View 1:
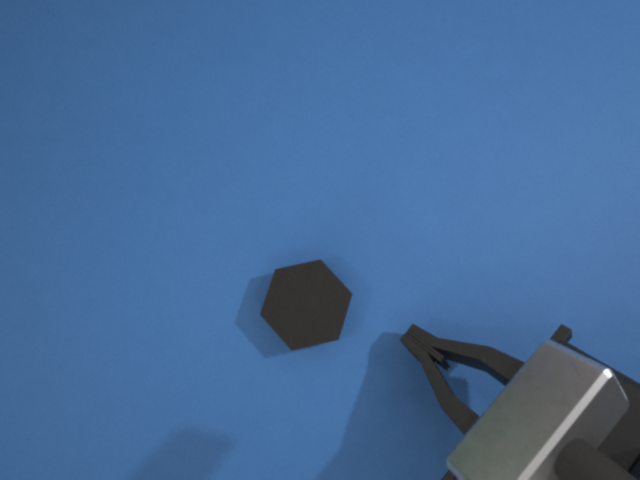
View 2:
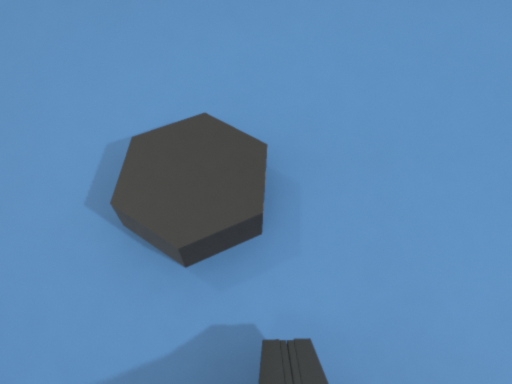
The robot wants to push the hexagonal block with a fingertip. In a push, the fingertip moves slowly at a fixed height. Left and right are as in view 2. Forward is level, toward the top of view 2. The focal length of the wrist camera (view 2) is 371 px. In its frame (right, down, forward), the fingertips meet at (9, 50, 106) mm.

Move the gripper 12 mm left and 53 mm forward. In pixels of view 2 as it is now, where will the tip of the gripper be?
(246, 205)

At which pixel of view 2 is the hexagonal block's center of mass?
(195, 184)

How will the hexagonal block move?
It slides, and turns counterclockwise by about 15° (seen from above).

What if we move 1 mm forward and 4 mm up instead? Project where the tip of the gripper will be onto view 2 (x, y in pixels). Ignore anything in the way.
(286, 359)

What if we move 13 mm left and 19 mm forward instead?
(241, 298)

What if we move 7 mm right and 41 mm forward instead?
(301, 237)
